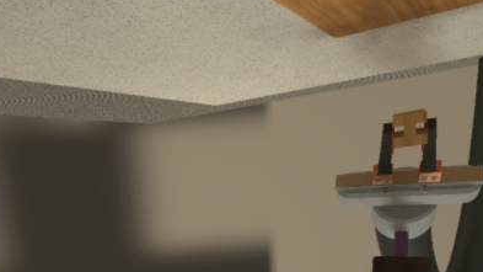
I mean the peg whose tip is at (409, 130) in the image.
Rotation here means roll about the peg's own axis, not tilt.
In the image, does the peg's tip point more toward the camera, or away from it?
Toward
